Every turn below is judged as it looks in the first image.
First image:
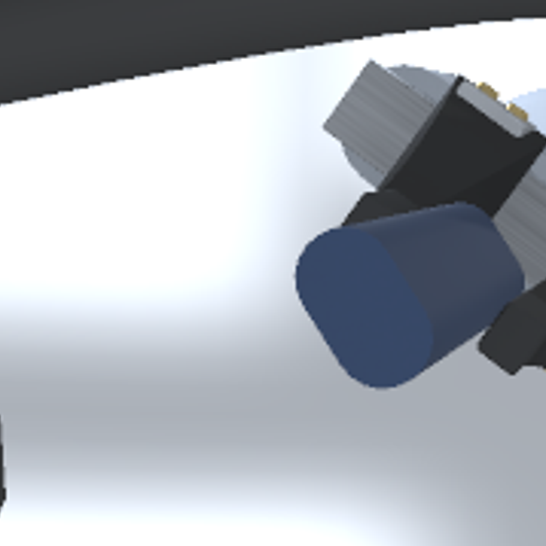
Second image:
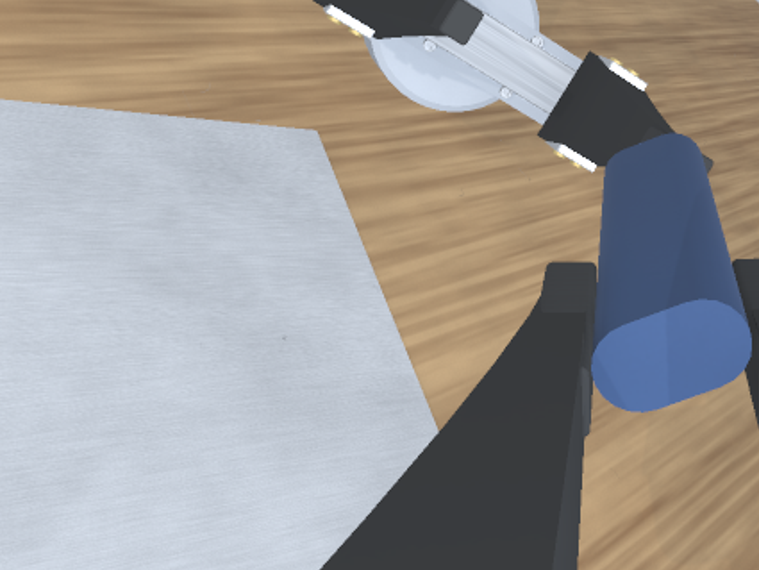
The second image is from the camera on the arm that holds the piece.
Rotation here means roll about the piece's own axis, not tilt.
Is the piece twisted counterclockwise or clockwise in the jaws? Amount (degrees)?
clockwise, 21 degrees
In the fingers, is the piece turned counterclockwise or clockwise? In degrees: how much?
clockwise, 21 degrees
